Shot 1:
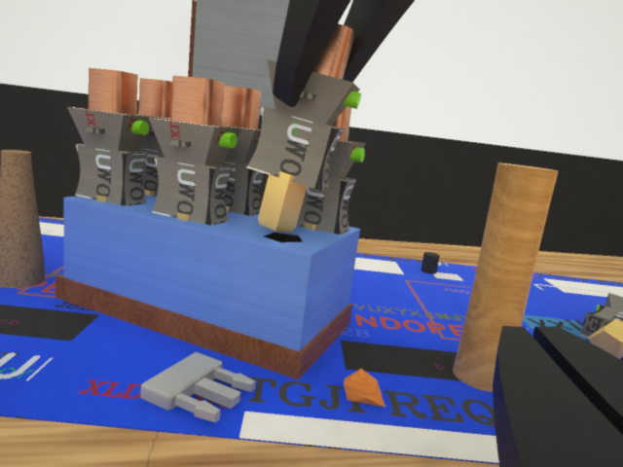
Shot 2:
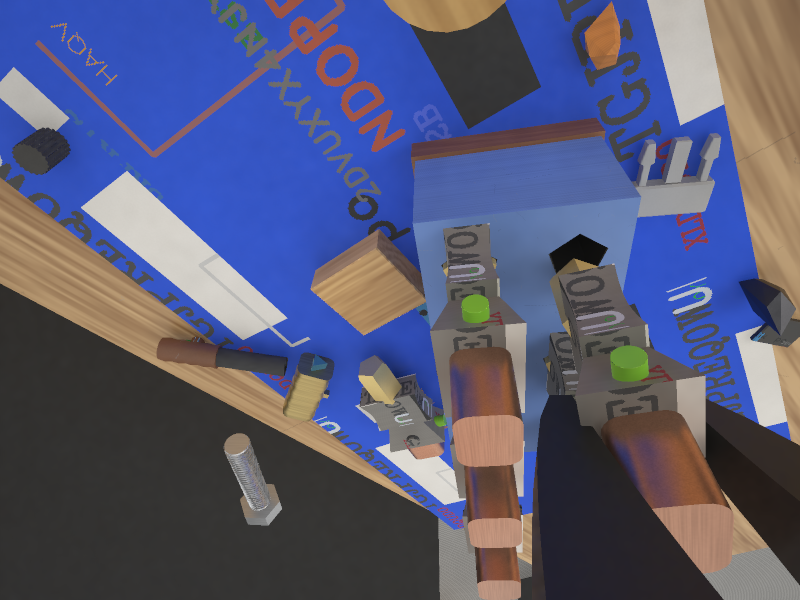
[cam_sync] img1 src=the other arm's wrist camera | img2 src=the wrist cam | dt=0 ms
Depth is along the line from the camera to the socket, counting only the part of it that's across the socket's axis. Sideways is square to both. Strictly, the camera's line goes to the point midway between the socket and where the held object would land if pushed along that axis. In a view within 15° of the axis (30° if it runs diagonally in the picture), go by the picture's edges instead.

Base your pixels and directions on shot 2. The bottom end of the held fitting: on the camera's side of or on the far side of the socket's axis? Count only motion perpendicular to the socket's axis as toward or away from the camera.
far side
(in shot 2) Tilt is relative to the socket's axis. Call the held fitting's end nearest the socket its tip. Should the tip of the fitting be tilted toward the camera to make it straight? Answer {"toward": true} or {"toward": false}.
{"toward": true}
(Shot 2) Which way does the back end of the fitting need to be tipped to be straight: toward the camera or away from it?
The back end needs to be tipped away from the camera.
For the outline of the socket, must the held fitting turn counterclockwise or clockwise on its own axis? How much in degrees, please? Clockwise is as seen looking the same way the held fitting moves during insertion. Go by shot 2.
10 deg clockwise
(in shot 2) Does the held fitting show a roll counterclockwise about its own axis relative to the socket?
yes
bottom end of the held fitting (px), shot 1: [275, 226]
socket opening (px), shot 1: [283, 237]
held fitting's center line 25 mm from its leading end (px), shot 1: [287, 180]
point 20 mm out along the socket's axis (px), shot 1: [288, 199]
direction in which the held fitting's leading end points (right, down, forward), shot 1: [-0.27, 0.93, 0.24]
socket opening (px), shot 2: [577, 258]
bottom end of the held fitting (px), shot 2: [576, 278]
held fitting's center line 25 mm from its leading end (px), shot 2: [592, 318]
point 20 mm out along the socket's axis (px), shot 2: [591, 294]
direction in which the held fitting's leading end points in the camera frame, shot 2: [0.10, -0.56, 0.82]
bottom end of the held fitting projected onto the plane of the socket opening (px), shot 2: [573, 271]
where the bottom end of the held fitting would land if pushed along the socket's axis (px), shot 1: [274, 235]
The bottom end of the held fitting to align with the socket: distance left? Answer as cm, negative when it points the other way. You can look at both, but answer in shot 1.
-0.50
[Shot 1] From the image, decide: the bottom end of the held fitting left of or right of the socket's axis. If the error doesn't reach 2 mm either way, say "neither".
left
